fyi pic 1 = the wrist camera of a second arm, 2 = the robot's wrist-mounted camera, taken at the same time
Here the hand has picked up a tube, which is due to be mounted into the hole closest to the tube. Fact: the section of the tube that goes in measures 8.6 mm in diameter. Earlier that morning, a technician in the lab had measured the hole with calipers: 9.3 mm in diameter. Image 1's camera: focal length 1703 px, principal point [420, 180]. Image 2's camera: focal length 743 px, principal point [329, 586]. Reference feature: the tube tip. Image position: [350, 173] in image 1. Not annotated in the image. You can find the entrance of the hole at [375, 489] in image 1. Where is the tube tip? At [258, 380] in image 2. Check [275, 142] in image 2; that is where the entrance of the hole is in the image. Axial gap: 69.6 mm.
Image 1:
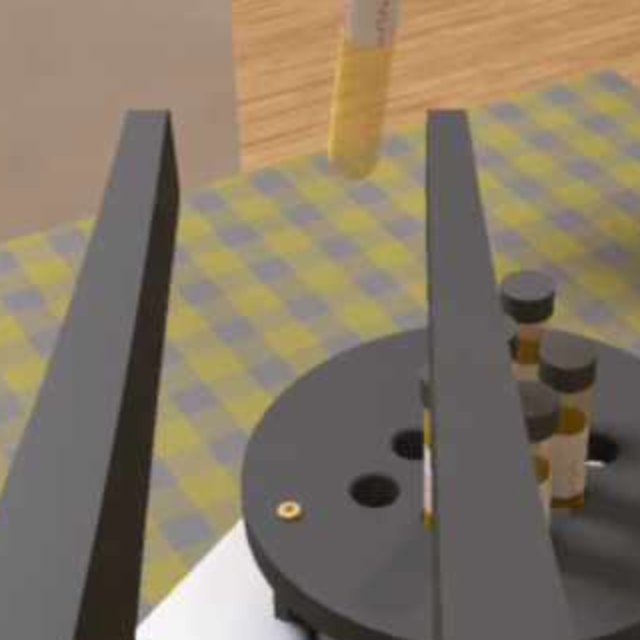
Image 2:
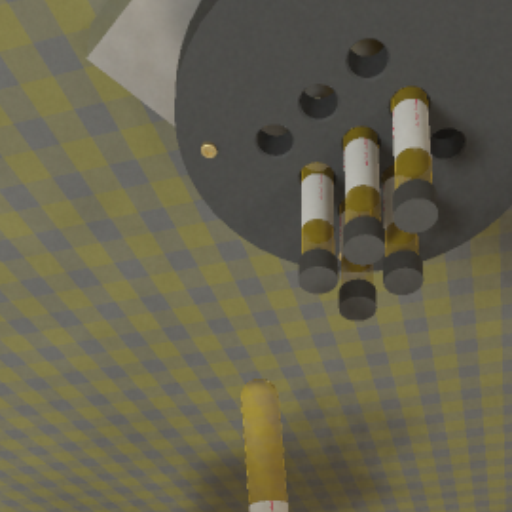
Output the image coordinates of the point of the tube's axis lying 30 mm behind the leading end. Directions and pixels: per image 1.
[369, 26]

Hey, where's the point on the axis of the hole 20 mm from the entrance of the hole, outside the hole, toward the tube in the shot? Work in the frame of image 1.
[373, 405]

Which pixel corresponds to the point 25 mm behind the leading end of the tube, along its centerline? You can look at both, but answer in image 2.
[267, 487]

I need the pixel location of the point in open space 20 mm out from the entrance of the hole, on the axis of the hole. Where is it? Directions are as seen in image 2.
[274, 205]

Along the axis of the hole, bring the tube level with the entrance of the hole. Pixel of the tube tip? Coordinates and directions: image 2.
[263, 141]

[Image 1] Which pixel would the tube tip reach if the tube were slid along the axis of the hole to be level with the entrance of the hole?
[359, 492]

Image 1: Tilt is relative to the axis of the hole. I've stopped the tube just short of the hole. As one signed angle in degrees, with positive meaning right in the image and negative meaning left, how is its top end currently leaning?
7°

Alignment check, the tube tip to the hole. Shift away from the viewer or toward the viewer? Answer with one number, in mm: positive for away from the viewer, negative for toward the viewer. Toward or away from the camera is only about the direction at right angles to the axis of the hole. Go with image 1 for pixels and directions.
+1

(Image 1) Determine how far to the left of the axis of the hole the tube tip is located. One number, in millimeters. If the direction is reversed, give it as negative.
+3

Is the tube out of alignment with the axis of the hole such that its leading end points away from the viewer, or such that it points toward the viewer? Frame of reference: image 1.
Away

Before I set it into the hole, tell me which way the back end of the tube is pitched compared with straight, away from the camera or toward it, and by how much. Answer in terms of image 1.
Toward the camera by 9°

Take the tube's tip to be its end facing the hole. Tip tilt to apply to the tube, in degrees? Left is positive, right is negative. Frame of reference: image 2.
-5°

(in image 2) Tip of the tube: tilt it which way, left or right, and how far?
5° to the right
